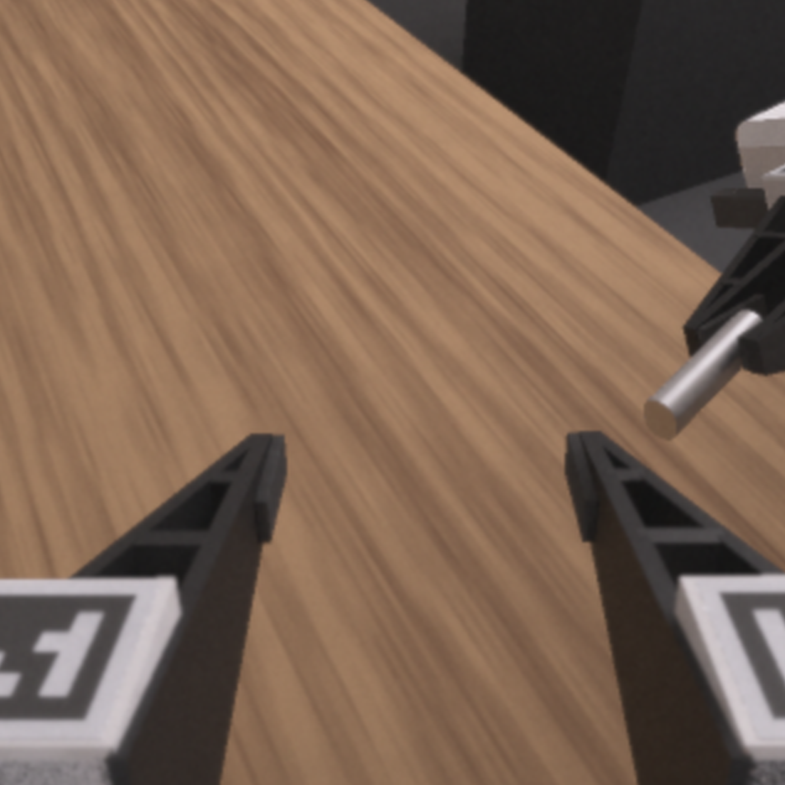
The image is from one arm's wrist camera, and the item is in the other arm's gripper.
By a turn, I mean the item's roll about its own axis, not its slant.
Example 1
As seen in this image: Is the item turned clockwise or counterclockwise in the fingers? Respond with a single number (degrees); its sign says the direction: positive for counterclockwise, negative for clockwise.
-18.5
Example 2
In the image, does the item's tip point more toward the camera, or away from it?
toward
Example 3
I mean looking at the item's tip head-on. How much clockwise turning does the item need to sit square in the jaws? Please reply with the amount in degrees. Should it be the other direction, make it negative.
-18.5
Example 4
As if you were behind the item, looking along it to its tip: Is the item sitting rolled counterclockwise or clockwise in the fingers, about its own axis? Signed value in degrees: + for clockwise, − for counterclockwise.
-18.5
